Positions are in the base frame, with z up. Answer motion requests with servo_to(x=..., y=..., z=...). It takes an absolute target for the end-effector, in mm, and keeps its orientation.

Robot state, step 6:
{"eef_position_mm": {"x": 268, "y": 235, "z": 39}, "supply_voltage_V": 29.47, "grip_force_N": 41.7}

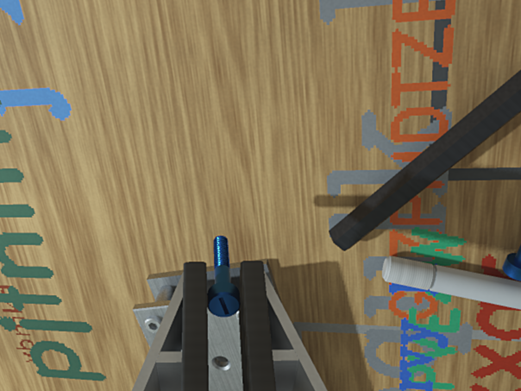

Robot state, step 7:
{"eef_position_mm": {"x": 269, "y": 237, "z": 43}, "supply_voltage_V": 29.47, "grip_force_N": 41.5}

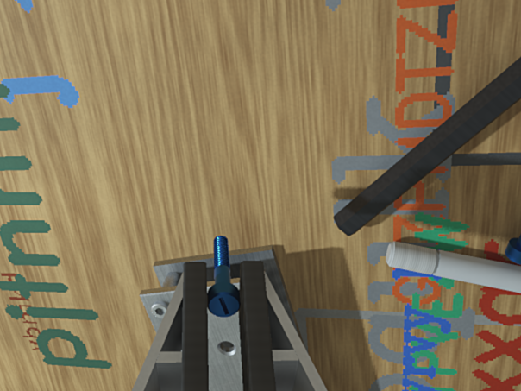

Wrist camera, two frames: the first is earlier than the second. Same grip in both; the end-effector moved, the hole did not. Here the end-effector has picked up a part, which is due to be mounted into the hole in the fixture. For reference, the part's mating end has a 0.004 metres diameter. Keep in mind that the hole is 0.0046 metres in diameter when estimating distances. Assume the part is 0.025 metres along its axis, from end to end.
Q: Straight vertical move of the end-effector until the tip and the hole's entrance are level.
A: servo_to(x=269, y=237, z=36)
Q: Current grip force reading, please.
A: 41.5 N
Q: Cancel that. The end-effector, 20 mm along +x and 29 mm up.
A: servo_to(x=289, y=237, z=72)
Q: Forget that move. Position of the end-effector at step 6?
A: {"x": 268, "y": 235, "z": 39}
